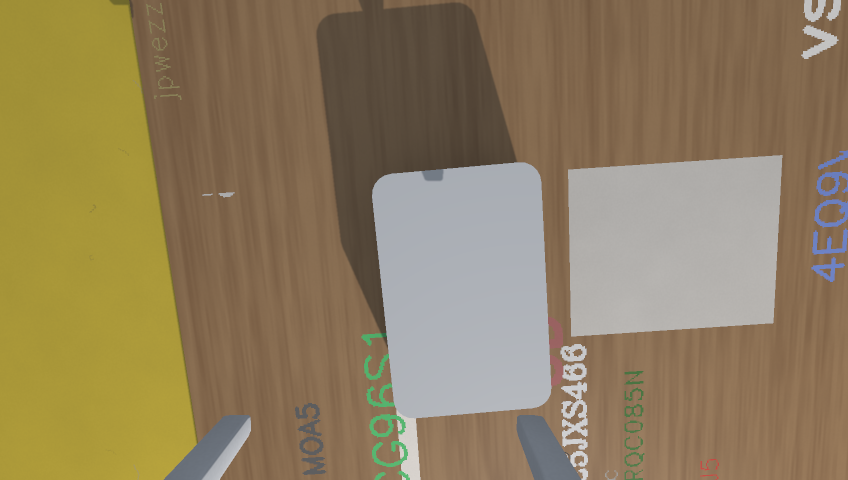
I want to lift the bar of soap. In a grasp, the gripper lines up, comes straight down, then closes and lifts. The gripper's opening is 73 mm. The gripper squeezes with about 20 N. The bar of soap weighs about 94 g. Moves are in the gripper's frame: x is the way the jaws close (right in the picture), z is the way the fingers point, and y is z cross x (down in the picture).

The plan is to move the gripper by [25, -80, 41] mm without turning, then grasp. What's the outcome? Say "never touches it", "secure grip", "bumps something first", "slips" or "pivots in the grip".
never touches it

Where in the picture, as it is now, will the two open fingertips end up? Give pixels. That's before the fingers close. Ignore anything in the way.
[359, 138] and [570, 140]

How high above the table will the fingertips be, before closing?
14 mm
